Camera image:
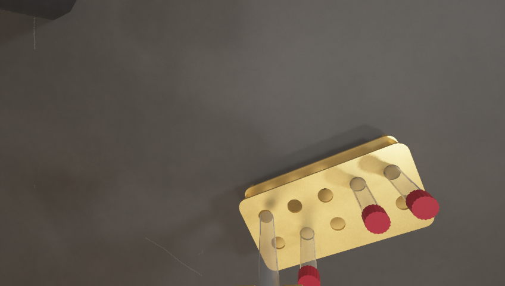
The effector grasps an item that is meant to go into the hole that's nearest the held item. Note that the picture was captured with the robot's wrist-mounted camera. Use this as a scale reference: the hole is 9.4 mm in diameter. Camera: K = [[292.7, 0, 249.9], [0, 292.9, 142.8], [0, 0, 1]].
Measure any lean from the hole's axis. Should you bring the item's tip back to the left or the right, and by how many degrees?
The right, 7°

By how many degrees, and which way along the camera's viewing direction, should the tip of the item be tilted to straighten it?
2° toward the camera

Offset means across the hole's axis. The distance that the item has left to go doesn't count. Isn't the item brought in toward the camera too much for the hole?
Yes

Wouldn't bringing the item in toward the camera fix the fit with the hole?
No
